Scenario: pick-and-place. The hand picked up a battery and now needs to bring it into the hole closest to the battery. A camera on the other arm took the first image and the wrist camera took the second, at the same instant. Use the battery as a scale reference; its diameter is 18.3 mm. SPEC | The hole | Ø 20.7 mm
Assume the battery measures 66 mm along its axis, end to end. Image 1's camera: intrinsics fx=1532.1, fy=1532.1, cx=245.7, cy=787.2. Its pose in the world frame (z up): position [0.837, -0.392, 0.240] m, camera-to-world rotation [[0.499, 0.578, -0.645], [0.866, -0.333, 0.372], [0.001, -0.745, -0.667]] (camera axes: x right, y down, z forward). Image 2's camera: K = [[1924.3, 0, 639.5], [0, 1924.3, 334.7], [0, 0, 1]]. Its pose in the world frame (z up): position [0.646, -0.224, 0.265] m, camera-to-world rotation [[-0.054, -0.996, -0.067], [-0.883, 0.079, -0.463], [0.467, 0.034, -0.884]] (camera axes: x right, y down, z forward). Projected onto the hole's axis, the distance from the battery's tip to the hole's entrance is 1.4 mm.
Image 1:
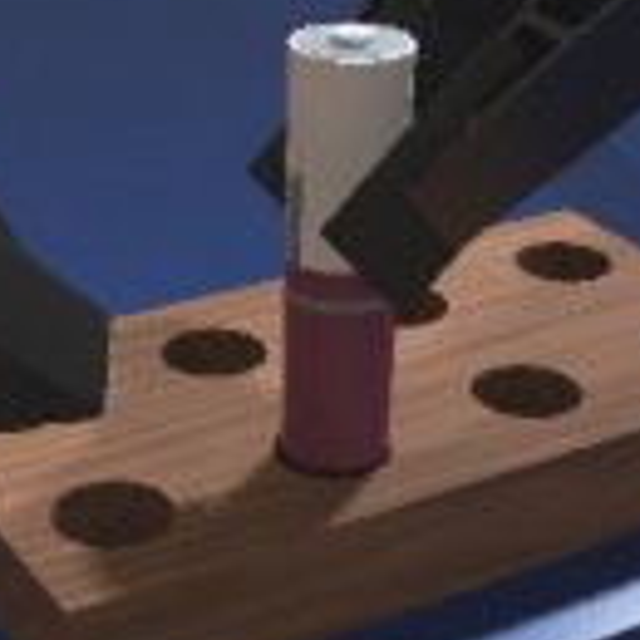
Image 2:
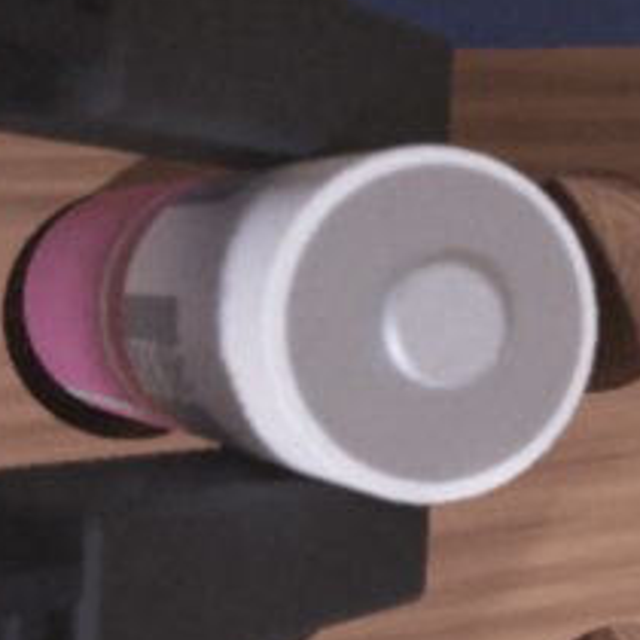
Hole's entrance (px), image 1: (332, 448)
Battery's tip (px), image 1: (334, 444)
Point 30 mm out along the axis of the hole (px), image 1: (339, 281)
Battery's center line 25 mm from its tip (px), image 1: (340, 306)
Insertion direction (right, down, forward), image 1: [0.00, 0.74, 0.67]
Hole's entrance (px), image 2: (132, 315)
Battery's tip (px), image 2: (139, 301)
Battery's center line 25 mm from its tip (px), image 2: (224, 307)
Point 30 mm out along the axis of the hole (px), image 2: (236, 326)
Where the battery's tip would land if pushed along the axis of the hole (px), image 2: (135, 300)
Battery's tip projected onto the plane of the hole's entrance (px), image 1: (334, 451)
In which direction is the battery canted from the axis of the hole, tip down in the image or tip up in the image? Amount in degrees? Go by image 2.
0°
